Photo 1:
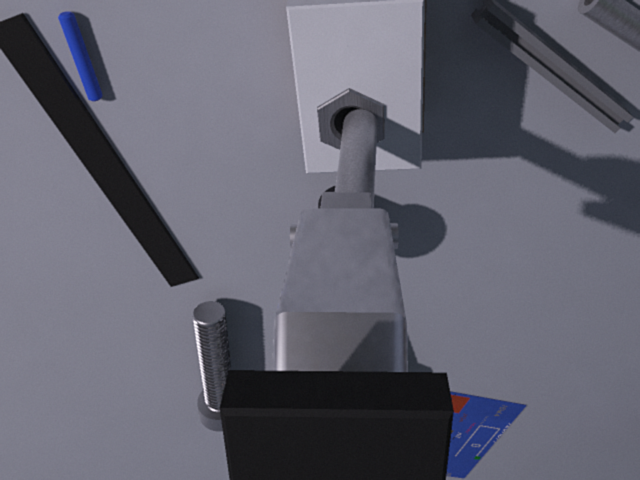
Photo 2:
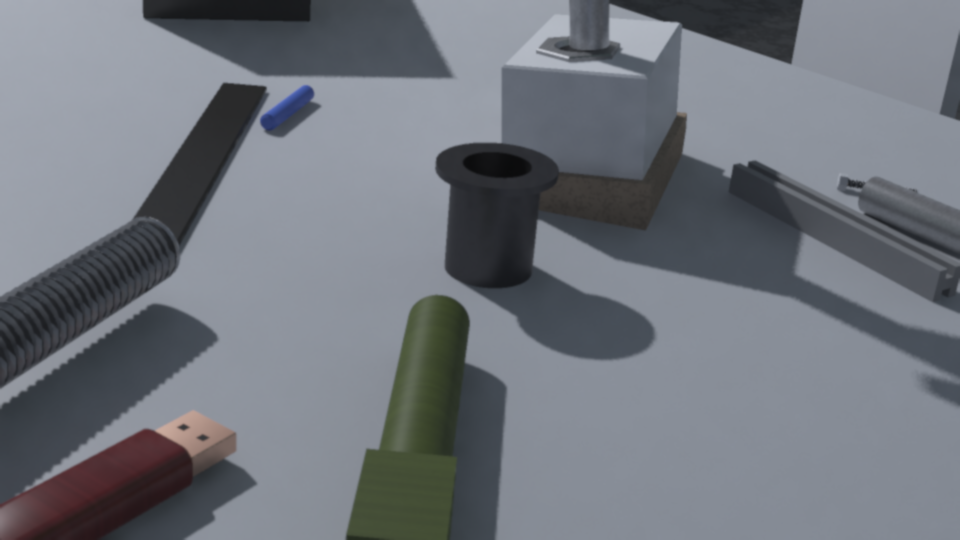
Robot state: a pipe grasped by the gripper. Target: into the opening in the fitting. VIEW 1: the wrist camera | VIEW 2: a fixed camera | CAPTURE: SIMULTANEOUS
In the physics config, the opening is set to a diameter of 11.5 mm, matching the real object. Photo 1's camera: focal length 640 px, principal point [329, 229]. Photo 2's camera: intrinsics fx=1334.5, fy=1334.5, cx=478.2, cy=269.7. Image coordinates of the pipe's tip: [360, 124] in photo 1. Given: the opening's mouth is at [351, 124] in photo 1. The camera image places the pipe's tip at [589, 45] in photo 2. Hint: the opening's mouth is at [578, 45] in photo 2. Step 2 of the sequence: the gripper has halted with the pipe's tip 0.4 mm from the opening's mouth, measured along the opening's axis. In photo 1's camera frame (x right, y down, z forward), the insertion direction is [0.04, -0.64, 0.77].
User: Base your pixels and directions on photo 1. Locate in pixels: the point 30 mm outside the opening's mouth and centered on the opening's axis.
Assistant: [349, 176]

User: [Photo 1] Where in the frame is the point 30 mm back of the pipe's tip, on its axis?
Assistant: [356, 176]

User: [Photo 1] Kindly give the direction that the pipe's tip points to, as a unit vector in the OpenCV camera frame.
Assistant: [0.08, -0.63, 0.77]

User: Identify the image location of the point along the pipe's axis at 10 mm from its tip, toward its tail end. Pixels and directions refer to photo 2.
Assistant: [589, 10]

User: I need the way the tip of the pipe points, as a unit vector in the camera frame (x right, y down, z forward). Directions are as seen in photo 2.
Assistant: [0.04, 0.91, 0.41]

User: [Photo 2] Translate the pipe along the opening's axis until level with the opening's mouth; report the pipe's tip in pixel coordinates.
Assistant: [589, 46]

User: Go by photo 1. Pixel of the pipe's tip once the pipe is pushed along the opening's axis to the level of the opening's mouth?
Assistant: [360, 124]

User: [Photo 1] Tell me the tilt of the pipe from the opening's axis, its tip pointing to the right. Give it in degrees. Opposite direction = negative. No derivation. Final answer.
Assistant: 2

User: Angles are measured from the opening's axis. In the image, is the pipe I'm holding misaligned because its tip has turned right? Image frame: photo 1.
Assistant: Yes

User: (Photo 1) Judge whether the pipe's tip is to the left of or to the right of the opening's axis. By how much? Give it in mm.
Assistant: right, 3.1 mm

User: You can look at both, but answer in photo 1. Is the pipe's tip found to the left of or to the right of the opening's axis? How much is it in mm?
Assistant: right, 3.1 mm

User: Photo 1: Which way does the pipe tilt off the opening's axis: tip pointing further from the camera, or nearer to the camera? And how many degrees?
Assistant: 0°
